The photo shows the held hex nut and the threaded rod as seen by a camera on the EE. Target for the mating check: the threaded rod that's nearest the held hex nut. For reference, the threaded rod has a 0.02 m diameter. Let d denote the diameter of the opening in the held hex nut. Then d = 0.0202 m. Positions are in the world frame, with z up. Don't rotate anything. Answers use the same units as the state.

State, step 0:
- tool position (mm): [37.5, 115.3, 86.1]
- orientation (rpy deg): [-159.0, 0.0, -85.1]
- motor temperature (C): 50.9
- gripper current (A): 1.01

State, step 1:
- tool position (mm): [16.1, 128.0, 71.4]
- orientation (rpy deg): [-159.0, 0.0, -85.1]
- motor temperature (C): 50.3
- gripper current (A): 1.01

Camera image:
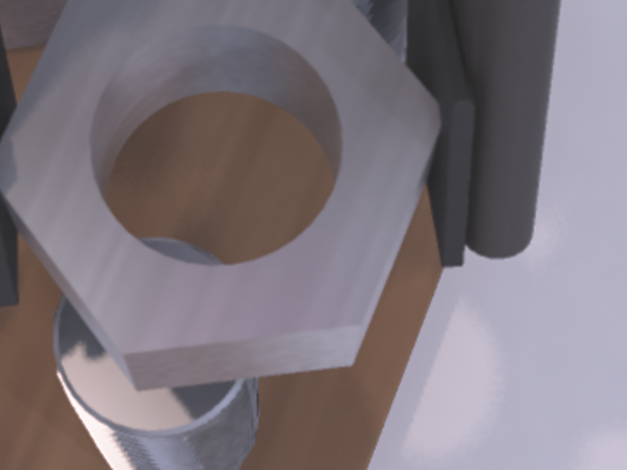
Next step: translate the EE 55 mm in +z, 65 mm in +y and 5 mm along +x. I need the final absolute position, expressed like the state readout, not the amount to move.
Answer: [21.1, 193.0, 126.4]
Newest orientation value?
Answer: [-159.0, 0.0, -85.1]
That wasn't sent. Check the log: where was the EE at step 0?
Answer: [37.5, 115.3, 86.1]
